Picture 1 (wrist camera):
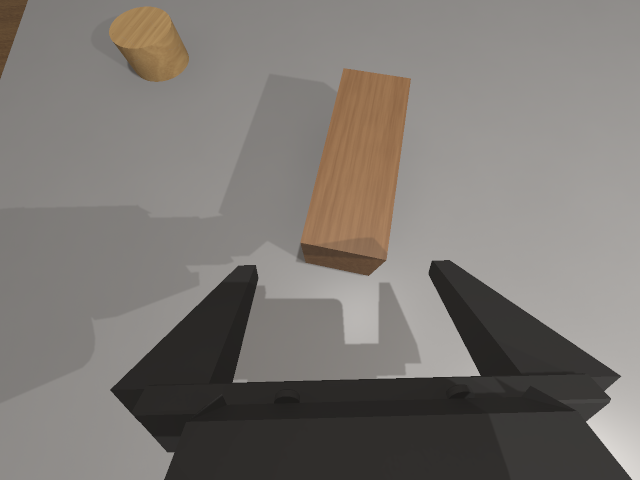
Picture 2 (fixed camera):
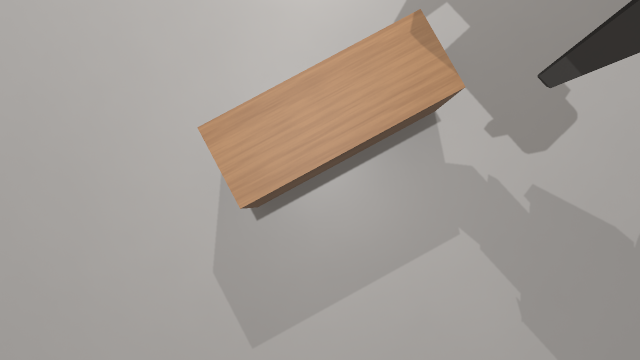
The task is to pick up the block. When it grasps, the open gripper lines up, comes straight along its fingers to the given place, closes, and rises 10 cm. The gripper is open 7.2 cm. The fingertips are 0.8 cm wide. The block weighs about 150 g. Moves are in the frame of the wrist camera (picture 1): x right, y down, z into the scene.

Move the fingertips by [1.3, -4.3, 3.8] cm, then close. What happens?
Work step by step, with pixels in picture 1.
Open fingertips: [297, 187] and [422, 184]
Their height above the table: 4.0 cm
Way in: clear.
The fingers overlap it by 1.5 cm from their tips.
Width at the pads: 4.7 cm
Once gripped, the pads press on it about 15° from head-on.
Weight: about 150 g
Center of mass: [356, 173]
The pads can hold that.
Answer: It's held firmly, and lifts cleanly.
